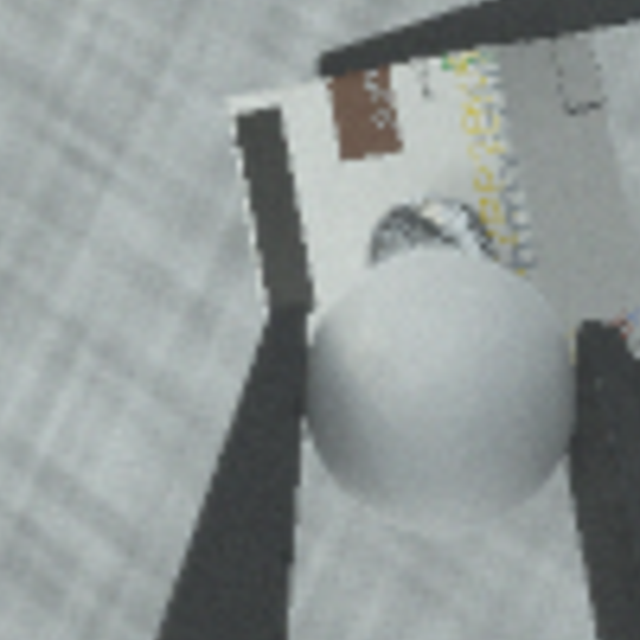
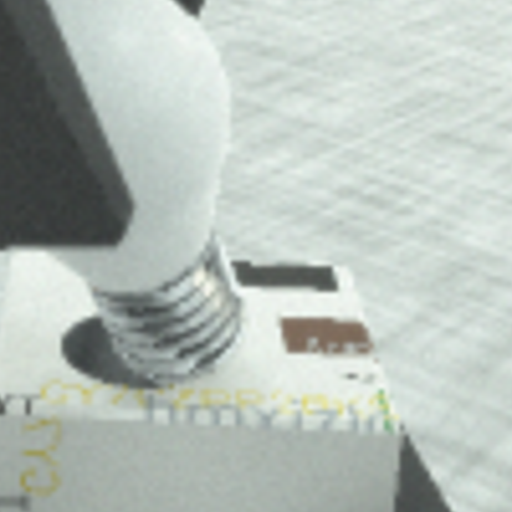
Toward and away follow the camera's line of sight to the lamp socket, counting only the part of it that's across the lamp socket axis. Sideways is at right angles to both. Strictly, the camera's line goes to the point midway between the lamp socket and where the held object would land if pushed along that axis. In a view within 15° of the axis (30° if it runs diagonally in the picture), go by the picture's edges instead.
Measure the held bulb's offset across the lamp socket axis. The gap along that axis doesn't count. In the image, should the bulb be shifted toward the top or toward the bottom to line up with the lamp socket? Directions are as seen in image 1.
Toward the bottom
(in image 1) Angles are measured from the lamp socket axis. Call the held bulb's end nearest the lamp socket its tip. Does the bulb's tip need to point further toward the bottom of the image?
Yes
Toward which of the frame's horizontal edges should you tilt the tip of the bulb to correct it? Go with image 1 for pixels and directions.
Toward the bottom edge
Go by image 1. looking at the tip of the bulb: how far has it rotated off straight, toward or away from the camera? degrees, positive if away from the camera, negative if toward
+14°
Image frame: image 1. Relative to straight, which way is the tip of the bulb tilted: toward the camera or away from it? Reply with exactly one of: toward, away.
away
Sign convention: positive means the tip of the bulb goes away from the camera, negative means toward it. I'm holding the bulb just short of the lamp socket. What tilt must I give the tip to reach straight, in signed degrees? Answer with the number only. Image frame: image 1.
-14
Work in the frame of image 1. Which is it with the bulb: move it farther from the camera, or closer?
Move it farther from the camera, 2.5 mm.
